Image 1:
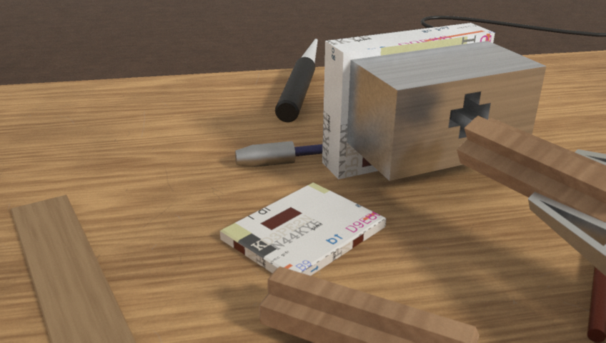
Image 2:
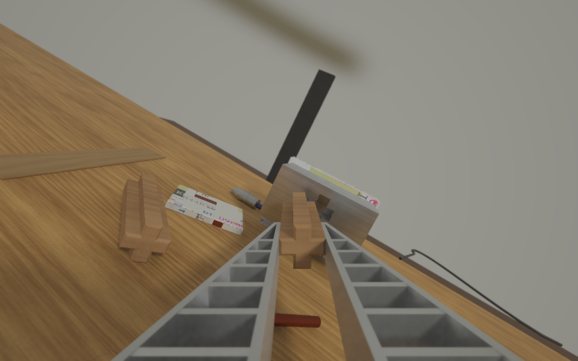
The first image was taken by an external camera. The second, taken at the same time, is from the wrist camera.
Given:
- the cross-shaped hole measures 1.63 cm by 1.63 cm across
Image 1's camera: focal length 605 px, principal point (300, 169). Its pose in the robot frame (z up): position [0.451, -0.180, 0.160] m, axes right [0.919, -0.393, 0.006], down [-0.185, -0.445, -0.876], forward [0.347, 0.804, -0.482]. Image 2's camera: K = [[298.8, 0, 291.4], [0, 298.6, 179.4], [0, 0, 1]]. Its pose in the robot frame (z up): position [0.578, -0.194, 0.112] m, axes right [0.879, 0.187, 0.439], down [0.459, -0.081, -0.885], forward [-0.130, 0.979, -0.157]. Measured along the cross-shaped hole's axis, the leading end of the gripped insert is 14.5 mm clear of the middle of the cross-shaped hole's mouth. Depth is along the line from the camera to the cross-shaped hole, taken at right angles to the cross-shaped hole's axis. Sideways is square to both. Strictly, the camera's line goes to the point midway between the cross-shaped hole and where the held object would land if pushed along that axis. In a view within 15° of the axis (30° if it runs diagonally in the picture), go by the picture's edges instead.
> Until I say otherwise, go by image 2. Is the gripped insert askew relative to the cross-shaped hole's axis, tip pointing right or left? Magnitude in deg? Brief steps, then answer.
Tip at (298, 207)
50 mm back along its center line: (302, 244)
If it were straight, that would be at (275, 231)
The difference has a component of 26.3 px right
At about 2.82 px/mm, that's 26.3 / 2.82 = 9.3 mm
Its rear end leans asin(9.3 / 50) = 11° that way, so its tip points left
So: 11° left

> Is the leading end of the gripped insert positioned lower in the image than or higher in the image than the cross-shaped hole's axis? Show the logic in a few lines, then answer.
Tip at (298, 207), cross-shaped hole at (318, 209)
Gap along the axis ≈ 14.5 mm
Pushed straight in, it lands at (303, 202)
Its miss has a component of 6.4 px up in the image
Scale that way ≈ 1.77 px/mm
Offset = 6.4 / 1.77 = 3.6 mm
So: Higher

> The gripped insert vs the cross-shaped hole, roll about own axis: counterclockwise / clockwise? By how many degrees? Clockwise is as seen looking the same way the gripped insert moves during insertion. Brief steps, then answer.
Across its tip, its midline runs from (285, 207) to (312, 207)
Matched to the cross-shaped hole, that would run from (286, 201) to (311, 212)
So it's rolled about 26° counterclockwise
So: 26° counterclockwise

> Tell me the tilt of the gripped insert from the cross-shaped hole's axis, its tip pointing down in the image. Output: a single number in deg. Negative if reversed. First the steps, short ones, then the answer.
Tip at (298, 207)
50 mm back along its center line: (302, 244)
If it were straight, that would be at (275, 231)
The difference has a component of 12.3 px down in the image
At about 2.82 px/mm, that's 12.3 / 2.82 = 4.4 mm
Its rear end leans asin(4.4 / 50) = 5° that way, so its tip points up in the image
So: -5

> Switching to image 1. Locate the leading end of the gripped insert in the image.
(473, 139)

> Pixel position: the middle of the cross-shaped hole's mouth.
(469, 115)

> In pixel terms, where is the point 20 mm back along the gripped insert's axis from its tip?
(527, 164)

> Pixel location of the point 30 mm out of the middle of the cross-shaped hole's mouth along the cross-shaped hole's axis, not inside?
(532, 153)

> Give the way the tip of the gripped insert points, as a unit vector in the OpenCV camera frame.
[-0.57, -0.39, 0.72]

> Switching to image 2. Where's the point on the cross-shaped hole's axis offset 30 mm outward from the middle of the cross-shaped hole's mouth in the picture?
(311, 221)

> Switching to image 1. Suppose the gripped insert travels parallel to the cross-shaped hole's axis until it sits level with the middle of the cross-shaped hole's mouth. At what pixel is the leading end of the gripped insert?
(446, 121)

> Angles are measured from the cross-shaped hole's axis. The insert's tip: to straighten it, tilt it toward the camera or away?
Away, by 10°.

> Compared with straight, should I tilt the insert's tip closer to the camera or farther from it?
Farther from the camera.
